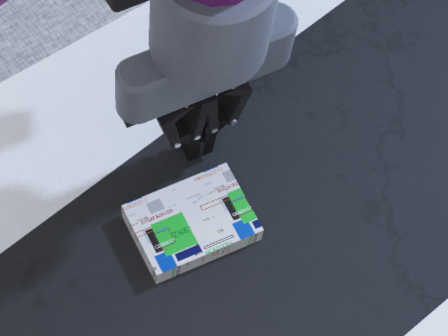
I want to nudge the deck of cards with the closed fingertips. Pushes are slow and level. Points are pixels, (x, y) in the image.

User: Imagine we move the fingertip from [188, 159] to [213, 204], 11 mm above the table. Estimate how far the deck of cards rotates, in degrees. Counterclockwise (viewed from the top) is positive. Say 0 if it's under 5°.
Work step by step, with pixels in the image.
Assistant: In the image, it goes mostly down.
The center of mass is at [191, 222].
The push's line passes right of the center of mass.
Pushing down, right of the center of mass, turns it clockwise.
Answer: -21
